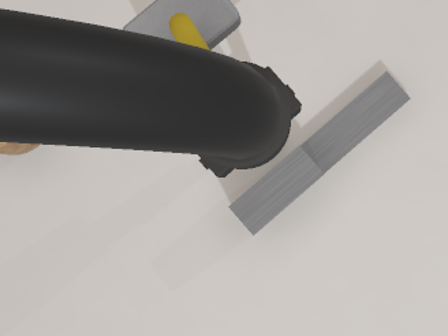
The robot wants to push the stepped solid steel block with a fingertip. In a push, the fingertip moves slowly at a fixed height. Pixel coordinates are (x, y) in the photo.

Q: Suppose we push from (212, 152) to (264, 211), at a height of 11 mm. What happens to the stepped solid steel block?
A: It slides, and turns counterclockwise by about 20° (seen from above).
